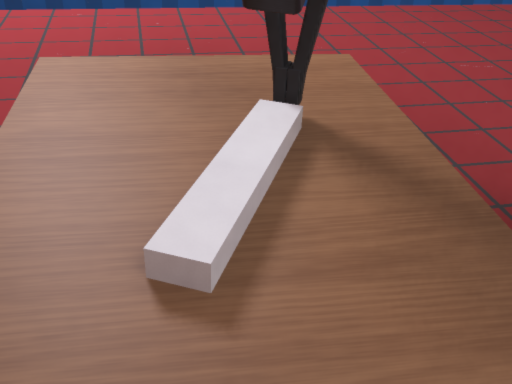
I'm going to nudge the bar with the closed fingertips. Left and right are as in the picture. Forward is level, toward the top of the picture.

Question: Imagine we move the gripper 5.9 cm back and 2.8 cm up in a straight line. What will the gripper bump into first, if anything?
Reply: The bar
